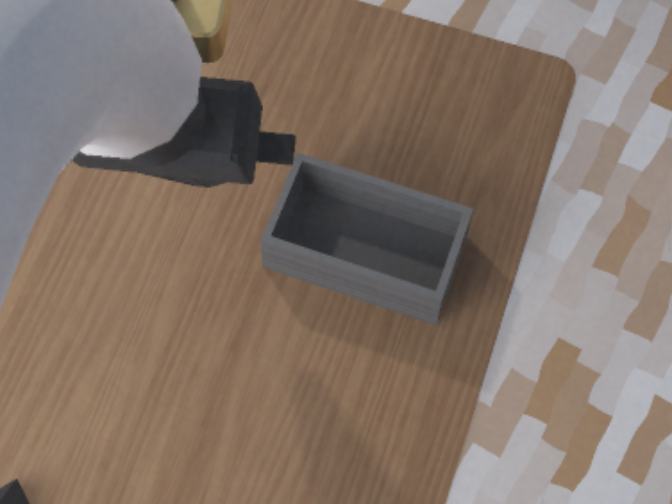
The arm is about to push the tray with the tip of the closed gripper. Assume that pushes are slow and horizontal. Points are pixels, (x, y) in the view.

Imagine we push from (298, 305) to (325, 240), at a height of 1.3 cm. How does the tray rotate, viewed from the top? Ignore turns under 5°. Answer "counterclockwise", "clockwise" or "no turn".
clockwise
